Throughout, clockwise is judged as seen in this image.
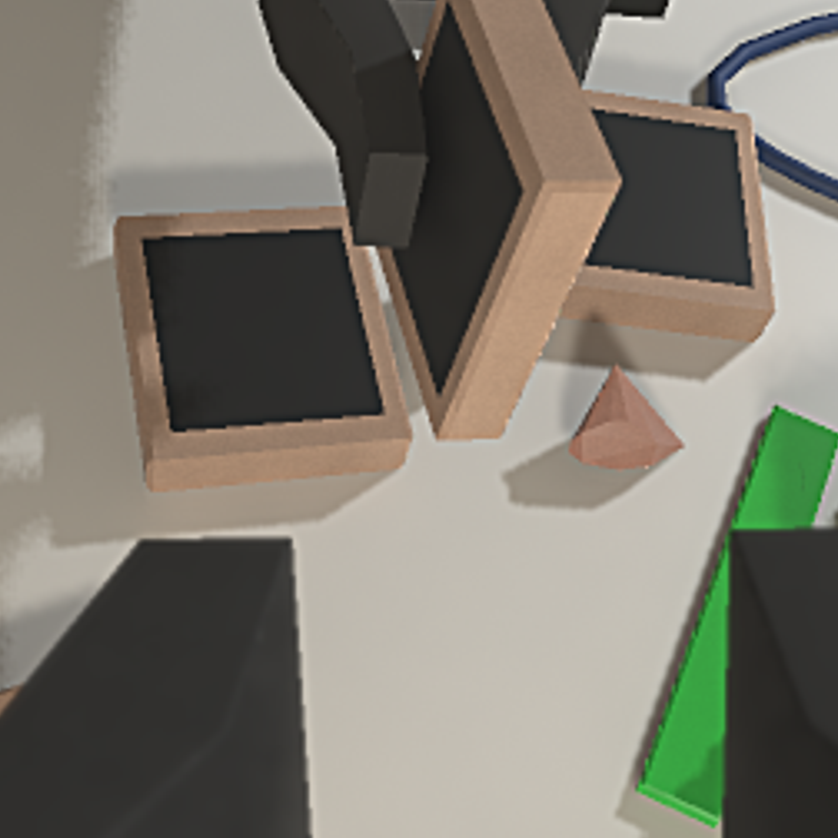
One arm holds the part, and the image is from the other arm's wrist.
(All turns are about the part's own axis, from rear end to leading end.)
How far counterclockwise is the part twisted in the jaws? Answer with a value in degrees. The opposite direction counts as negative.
-5
